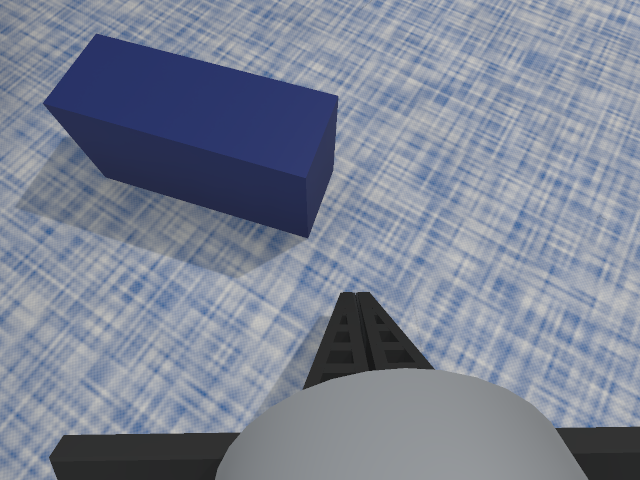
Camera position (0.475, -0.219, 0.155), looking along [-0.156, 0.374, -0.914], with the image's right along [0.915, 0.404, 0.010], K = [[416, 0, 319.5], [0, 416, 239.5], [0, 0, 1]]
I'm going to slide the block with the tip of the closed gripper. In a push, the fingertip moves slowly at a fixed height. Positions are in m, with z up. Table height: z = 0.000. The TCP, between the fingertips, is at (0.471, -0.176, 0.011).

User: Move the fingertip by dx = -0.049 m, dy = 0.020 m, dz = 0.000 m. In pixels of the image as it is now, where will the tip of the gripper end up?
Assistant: (258, 203)

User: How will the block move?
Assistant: It slides, and turns counterclockwise by about 5° (seen from above).

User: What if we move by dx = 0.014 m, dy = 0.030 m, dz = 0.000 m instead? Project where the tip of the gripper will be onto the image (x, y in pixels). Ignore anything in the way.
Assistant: (419, 244)

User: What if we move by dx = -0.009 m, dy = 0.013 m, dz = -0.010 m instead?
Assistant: (344, 267)
